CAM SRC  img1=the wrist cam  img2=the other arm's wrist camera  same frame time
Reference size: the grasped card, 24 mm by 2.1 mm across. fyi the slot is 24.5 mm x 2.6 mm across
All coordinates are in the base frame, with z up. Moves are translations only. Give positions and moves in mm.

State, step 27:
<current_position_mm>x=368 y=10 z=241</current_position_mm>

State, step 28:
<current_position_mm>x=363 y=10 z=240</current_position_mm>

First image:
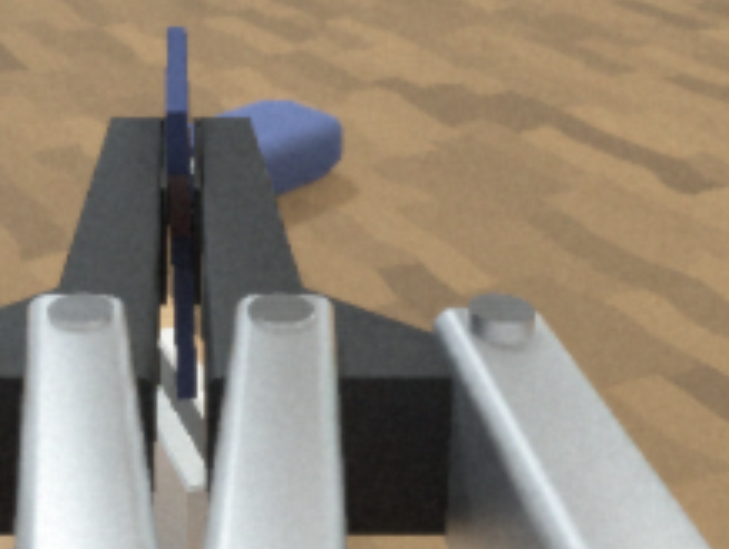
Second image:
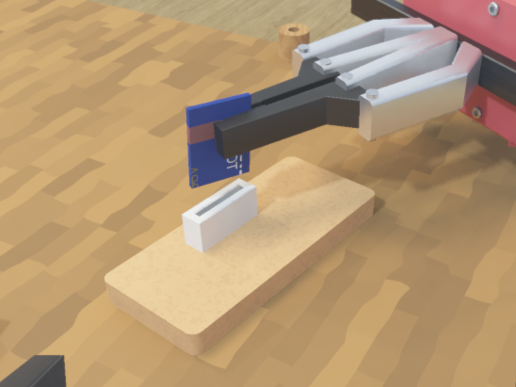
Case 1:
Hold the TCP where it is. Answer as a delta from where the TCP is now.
x=0 y=0 z=0
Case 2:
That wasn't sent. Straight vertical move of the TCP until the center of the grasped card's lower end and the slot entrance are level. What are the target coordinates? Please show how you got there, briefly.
Now at x=363 y=10 z=240
Move by x=0 y=0 z=-9
x: 363 + 0 = 363
y: 10 + 0 = 10
z: 240 - 9 = 231
Answer: x=363 y=10 z=231
